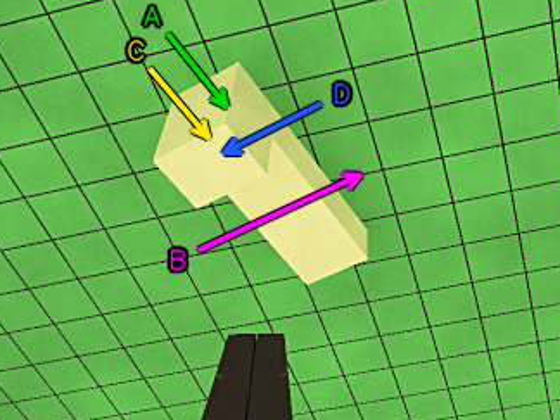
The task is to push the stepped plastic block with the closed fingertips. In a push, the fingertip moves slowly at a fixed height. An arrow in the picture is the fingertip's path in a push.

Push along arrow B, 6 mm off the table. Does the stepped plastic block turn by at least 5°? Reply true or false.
true
